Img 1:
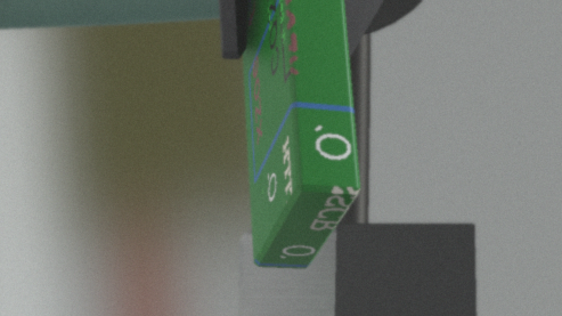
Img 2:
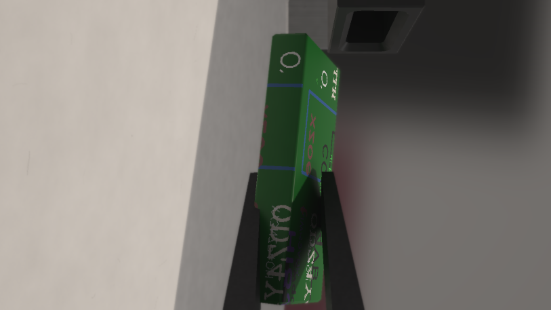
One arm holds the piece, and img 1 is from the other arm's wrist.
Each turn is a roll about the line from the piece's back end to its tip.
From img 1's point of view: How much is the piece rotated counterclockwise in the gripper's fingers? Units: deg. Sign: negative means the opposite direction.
-19

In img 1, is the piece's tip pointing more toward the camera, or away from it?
toward

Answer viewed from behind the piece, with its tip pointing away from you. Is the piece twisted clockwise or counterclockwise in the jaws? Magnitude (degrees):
counterclockwise, 19°
